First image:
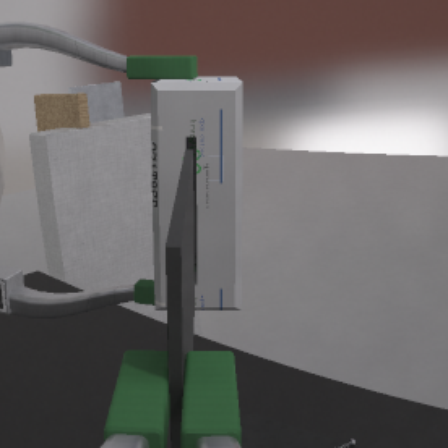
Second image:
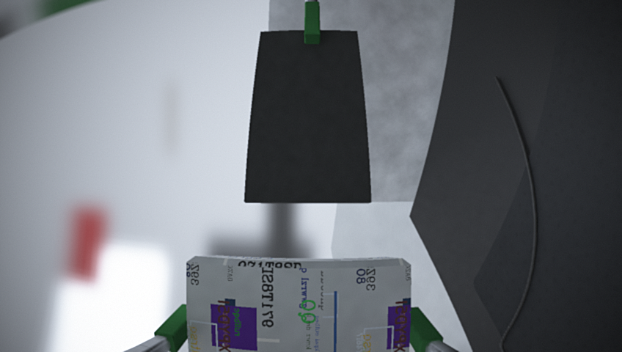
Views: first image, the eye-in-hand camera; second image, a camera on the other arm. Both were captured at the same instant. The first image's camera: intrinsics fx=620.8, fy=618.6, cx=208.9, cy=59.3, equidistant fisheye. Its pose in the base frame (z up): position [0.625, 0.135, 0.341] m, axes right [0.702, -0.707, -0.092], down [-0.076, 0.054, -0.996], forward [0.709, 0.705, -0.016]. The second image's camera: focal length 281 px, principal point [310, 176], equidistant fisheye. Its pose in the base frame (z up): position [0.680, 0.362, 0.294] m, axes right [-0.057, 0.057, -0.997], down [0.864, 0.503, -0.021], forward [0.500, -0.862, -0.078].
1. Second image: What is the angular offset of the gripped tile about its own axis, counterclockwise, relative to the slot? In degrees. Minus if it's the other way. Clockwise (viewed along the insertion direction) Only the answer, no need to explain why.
0

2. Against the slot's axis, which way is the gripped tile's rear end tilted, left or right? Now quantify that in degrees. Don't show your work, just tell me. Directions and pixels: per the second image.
0°

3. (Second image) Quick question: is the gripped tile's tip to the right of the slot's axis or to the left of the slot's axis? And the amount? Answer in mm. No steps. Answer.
0.0 mm

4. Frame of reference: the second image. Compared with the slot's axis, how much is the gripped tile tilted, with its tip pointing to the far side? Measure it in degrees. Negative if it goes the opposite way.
0
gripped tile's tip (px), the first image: [189, 233]
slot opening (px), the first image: [191, 213]
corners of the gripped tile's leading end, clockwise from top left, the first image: [185, 149], [193, 149], [194, 310], [186, 310]
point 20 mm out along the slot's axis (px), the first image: [190, 230]
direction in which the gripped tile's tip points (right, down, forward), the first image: [-0.01, -0.02, 1.00]
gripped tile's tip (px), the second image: [307, 203]
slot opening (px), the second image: [307, 259]
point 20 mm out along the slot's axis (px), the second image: [307, 209]
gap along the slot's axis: 22.6 mm
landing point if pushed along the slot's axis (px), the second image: [307, 259]
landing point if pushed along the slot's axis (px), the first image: [191, 213]
